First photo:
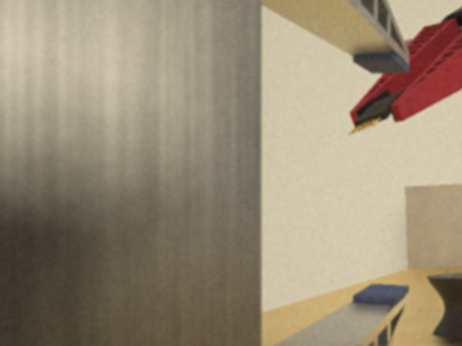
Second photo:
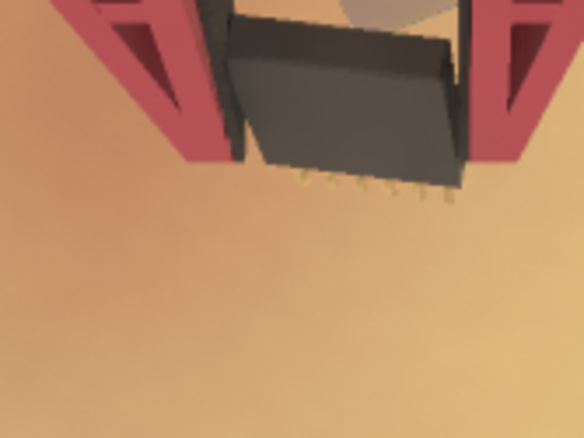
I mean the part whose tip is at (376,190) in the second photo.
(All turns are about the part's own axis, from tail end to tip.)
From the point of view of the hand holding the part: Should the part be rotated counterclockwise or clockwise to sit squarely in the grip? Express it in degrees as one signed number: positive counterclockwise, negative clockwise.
+9

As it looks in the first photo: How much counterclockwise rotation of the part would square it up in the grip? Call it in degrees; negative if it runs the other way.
-9

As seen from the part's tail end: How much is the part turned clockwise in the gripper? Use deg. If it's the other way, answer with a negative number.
+9
